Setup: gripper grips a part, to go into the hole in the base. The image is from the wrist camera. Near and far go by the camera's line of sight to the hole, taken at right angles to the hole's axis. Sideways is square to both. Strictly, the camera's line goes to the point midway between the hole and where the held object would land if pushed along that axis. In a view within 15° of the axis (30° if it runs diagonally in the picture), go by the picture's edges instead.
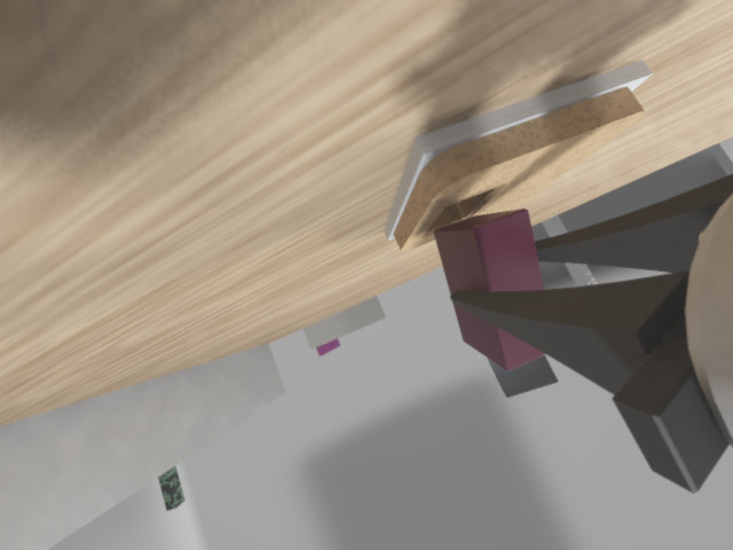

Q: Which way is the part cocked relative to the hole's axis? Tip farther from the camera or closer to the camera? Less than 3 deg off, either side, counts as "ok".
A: closer
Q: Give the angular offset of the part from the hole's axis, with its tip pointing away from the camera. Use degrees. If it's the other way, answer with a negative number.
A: -16.6
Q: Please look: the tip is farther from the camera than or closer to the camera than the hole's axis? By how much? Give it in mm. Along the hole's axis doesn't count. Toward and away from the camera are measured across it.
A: Hard to tell from this view: probably between 12.0 mm closer and 0.0 mm. A closer look or another angle would help.
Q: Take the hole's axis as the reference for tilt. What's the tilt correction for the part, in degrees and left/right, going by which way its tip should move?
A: 12.1° left
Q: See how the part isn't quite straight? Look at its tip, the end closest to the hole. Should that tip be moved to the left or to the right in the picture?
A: Left
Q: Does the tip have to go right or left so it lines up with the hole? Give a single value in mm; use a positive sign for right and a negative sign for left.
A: -5.1
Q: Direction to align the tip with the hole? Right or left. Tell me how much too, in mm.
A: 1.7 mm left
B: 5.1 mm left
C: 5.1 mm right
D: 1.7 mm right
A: B
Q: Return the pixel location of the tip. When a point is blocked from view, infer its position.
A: (474, 220)
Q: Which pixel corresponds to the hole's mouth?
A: (458, 214)
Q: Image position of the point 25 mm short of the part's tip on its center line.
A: (486, 270)
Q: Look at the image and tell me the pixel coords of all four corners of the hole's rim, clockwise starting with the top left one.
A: (447, 207), (502, 186), (466, 219), (424, 236)
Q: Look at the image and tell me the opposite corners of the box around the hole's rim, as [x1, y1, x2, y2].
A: [424, 186, 502, 236]
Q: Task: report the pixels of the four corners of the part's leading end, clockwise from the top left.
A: (435, 229), (475, 215), (523, 208), (473, 226)
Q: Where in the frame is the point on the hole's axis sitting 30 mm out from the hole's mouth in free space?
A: (485, 268)
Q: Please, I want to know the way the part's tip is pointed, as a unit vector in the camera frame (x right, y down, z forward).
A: [-0.31, -0.93, -0.19]
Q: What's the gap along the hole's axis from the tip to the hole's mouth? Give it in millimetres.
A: 7.7 mm
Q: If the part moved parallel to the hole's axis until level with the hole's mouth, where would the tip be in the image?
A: (467, 206)
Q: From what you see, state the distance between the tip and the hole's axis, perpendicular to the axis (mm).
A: 9.4
